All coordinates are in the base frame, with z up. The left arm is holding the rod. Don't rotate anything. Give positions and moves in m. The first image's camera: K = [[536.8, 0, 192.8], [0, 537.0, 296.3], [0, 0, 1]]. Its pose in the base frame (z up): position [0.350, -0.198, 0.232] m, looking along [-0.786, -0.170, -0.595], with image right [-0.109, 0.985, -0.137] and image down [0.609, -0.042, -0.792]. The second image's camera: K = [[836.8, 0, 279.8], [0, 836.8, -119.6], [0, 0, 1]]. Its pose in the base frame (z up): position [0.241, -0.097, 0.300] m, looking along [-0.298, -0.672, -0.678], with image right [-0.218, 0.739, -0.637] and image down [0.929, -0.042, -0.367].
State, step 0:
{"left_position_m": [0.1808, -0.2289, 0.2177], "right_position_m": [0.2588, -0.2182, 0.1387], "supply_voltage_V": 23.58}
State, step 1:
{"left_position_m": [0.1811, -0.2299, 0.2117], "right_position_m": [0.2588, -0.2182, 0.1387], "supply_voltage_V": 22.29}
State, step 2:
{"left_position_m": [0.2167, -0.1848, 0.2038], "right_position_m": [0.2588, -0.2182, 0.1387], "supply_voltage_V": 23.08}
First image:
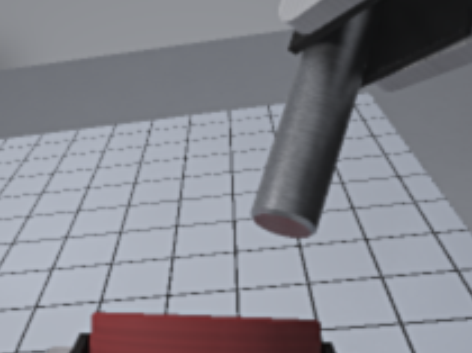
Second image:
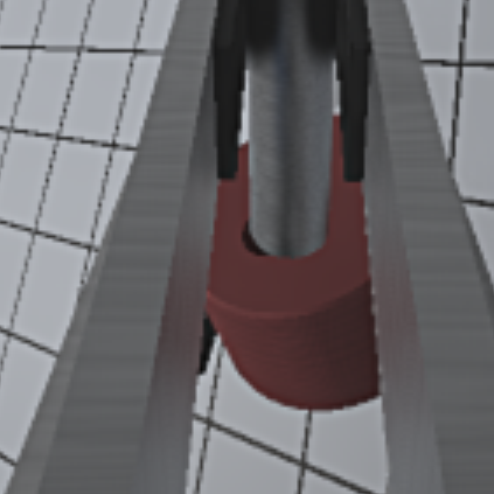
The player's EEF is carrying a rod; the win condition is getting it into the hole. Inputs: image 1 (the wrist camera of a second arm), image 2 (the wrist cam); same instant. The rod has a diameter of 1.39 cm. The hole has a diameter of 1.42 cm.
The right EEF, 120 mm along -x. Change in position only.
[-0.1200, 0.0000, 0.0000]

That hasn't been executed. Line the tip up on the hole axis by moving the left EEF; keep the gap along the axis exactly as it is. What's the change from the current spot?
[-0.0091, -0.0192, -0.0057]
